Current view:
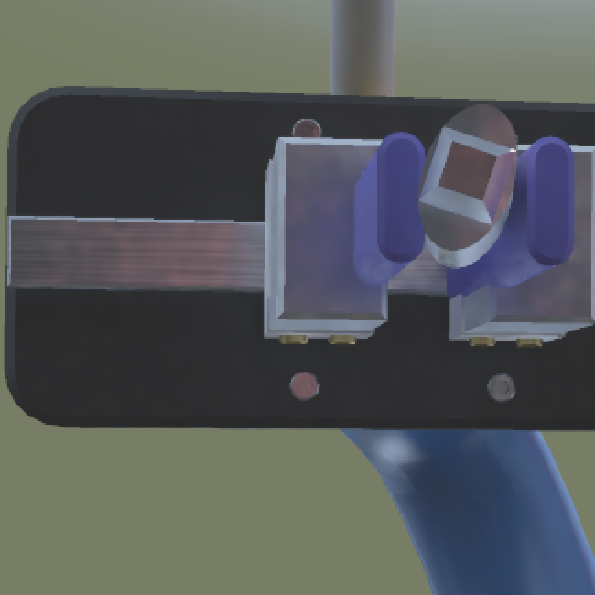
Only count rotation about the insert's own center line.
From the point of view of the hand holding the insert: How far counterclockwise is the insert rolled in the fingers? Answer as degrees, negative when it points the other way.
18
